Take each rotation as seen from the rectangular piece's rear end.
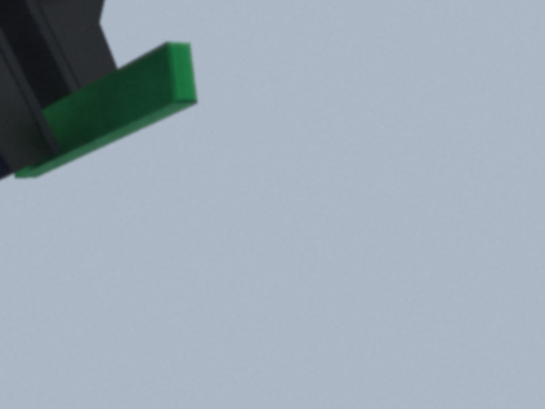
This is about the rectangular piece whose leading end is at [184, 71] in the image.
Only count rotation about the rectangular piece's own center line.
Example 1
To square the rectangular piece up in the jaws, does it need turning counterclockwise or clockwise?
clockwise

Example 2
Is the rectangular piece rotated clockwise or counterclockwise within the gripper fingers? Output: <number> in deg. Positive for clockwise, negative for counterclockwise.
-23.7
